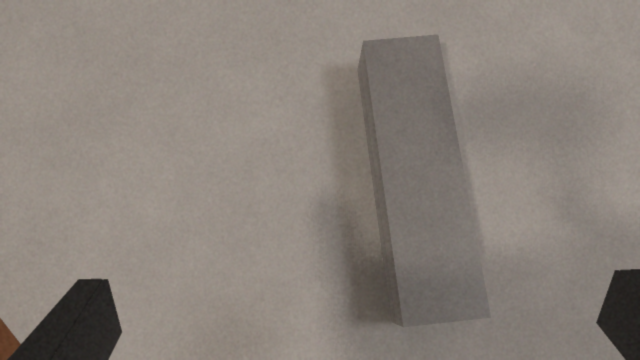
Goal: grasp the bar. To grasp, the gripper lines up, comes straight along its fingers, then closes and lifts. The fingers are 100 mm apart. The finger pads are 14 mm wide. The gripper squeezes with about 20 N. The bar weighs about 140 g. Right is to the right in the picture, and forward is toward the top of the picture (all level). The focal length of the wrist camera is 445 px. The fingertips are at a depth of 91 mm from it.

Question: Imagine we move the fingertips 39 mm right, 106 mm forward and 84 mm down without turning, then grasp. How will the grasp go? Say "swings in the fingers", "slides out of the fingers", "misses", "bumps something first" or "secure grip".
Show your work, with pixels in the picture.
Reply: Open fingertips: [312, 50] and [535, 49]
Their height above the table: 48 mm
Way in: clear.
Between the pads: nothing. They close 18 mm short of it.
Answer: misses

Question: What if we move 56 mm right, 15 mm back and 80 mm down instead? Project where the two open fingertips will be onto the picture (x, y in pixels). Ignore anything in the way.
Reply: [355, 341] and [622, 336]

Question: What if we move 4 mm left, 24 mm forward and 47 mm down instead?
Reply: [176, 223] and [489, 218]

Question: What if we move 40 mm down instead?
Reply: [175, 301] and [517, 294]

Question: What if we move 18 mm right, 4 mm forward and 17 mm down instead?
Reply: [221, 288] and [629, 280]

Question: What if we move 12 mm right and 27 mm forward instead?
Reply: [183, 178] and [638, 172]
